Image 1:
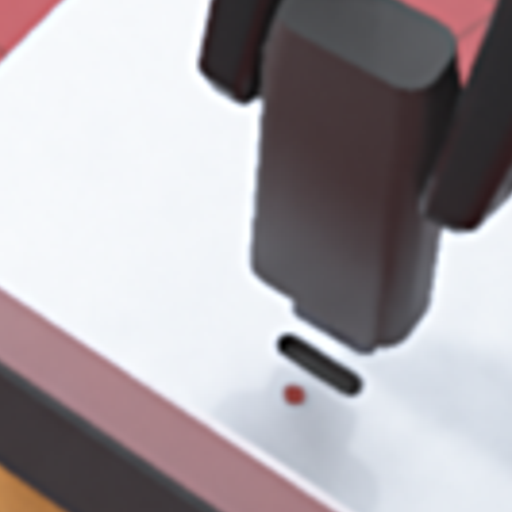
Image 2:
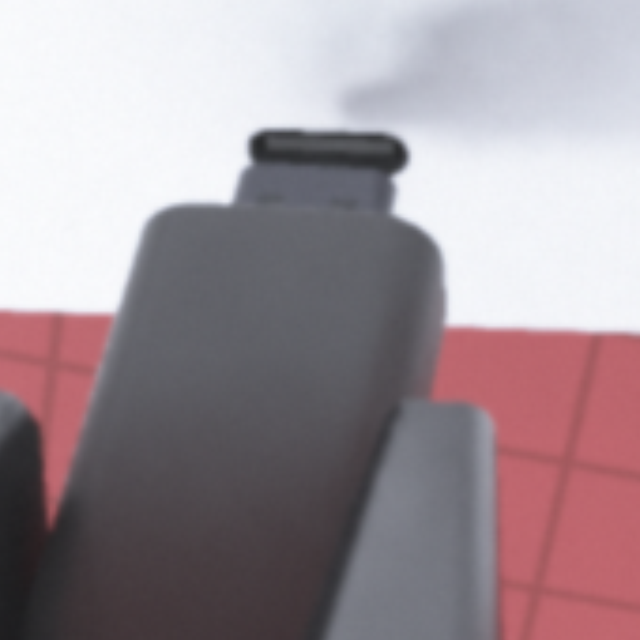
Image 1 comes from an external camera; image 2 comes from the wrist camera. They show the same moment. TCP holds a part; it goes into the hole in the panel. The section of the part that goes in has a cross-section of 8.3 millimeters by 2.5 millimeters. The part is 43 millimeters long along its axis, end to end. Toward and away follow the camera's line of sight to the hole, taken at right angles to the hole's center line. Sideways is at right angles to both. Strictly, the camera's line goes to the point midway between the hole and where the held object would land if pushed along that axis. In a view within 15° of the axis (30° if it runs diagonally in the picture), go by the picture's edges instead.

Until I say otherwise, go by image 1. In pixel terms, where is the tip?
(334, 327)
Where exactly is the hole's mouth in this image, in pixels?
(319, 364)
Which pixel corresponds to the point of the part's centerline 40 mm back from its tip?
(365, 47)
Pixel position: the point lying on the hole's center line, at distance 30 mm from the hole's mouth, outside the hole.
(377, 152)
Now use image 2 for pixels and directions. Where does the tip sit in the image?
(318, 182)
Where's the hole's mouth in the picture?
(328, 152)
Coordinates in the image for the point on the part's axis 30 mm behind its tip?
(217, 585)
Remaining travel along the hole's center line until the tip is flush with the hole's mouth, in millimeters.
4.5 mm
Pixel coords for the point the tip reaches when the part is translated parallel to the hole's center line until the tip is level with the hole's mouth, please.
(327, 136)
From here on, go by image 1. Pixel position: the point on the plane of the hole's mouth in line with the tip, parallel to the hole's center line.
(326, 357)
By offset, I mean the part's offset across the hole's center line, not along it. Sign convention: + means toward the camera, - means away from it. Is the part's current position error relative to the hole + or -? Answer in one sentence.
The error is -.
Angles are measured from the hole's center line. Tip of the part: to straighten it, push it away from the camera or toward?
Toward
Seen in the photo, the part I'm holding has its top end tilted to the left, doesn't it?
Yes
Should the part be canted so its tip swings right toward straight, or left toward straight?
Left
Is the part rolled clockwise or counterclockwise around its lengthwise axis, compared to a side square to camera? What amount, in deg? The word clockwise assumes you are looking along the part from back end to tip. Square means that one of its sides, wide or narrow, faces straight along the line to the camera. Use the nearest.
Clockwise, 26 deg
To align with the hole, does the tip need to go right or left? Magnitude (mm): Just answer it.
Left, 0.4 mm
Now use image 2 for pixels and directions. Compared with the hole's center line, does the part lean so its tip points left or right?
Right
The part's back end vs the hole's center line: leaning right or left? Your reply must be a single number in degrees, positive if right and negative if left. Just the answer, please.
-2
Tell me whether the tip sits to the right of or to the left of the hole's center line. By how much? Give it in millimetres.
Left, 0.2 mm
